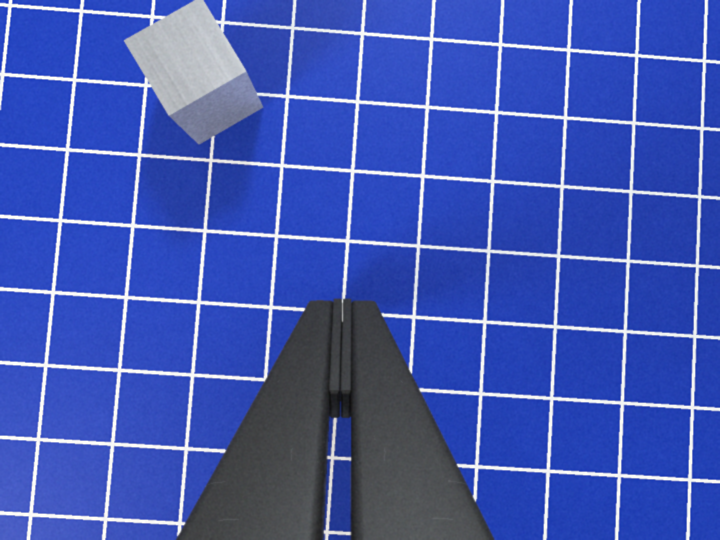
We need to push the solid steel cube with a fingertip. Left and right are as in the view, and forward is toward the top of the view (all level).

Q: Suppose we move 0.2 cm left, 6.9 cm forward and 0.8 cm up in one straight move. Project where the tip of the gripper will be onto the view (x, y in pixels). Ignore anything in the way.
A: (334, 46)

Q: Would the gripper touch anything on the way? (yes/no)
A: no
